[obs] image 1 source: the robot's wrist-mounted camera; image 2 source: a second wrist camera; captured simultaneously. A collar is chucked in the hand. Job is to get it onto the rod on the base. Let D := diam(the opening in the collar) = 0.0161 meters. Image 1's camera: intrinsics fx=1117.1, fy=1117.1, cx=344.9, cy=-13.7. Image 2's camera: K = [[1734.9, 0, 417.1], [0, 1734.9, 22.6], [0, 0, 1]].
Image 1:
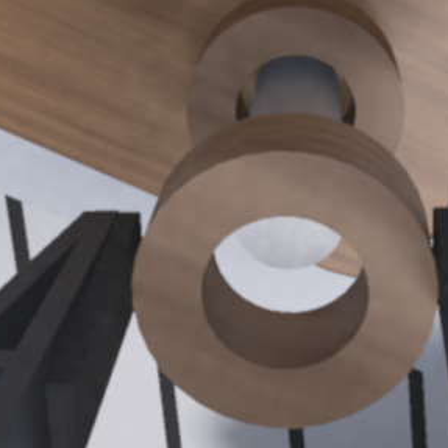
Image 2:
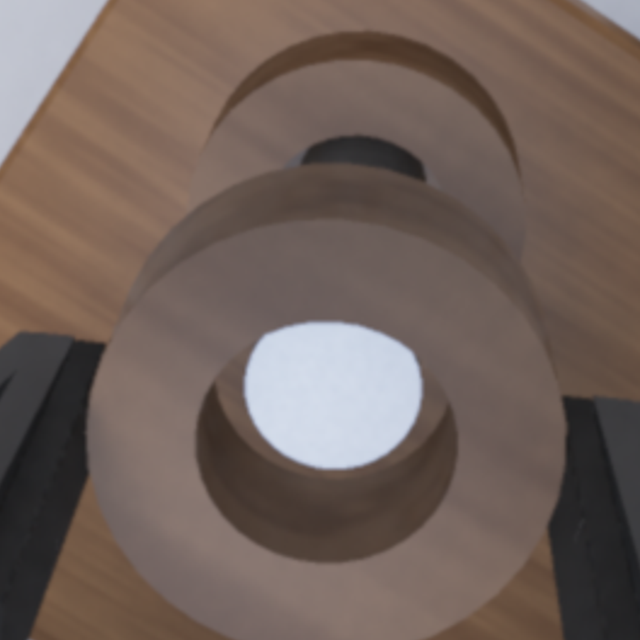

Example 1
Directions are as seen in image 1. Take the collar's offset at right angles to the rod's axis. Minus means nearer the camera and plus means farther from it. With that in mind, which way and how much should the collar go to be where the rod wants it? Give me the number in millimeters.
-2.1 mm
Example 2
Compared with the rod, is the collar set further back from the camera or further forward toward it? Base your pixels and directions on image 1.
Further back
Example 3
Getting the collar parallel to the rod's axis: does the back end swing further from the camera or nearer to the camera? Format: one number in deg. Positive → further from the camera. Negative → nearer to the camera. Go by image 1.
0
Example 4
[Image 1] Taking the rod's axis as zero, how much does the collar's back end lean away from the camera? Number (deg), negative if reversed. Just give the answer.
0
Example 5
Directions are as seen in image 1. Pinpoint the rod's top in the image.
x=289, y=218
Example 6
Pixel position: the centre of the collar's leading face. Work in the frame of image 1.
x=290, y=242
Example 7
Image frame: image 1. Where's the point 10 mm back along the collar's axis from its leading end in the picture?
x=285, y=290
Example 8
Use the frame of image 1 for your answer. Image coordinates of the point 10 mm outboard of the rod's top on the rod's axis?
x=286, y=263
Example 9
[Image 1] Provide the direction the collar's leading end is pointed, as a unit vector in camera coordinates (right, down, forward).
[0.00, -0.24, 0.97]
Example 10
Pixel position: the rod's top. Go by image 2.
x=333, y=388
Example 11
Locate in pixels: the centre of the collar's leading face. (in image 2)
x=334, y=369
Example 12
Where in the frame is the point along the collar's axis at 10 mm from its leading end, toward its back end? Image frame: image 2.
x=327, y=439
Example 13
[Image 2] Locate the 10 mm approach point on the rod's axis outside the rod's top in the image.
x=323, y=458
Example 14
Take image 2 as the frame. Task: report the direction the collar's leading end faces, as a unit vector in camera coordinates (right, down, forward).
[0.00, -0.24, 0.97]
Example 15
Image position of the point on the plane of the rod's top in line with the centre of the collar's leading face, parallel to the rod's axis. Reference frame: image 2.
x=335, y=360
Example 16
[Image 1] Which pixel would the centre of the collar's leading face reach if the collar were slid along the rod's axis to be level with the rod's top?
x=290, y=236
